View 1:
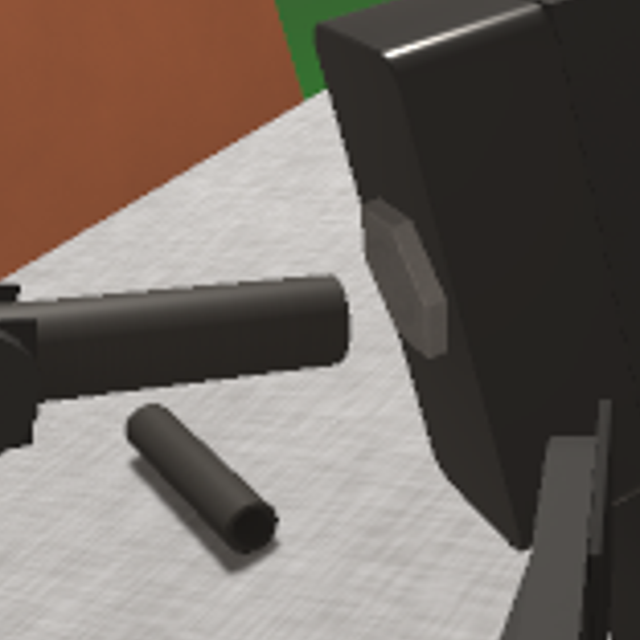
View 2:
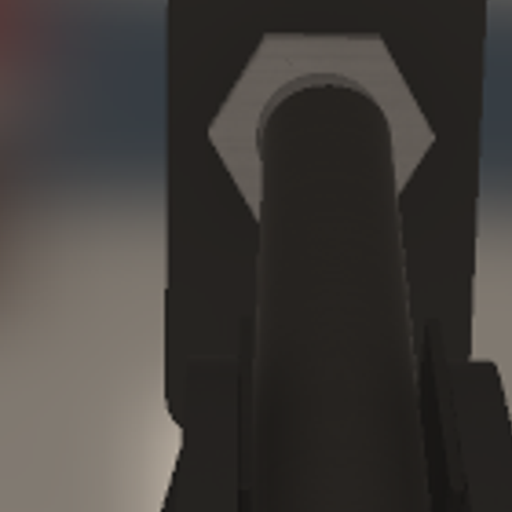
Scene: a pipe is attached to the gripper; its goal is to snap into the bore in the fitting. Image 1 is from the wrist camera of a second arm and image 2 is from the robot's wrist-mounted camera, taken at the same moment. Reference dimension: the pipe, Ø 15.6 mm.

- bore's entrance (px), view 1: (393, 282)
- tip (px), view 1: (333, 319)
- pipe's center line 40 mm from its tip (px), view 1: (81, 346)
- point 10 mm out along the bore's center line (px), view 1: (338, 304)
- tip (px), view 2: (327, 140)
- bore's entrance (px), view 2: (321, 136)
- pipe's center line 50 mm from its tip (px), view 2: (336, 423)
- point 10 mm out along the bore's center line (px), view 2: (325, 155)
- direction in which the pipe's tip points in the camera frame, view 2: [0.01, -0.48, 0.88]
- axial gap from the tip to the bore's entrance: 0.0116 m
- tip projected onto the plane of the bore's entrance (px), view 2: (322, 119)
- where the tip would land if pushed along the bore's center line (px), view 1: (396, 293)
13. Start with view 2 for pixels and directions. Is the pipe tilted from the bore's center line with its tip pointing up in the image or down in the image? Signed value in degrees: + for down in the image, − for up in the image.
-18
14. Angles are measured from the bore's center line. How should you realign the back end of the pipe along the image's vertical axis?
Tilt it up
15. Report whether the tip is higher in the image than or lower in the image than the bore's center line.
higher
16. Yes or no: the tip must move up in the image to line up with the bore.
no
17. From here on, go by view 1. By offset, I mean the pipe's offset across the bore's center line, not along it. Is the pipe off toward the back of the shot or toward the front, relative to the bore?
Toward the back
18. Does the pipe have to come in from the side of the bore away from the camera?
Yes
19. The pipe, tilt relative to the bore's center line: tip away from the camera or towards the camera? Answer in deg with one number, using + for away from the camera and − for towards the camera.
+9
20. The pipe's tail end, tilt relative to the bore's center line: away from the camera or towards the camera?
towards
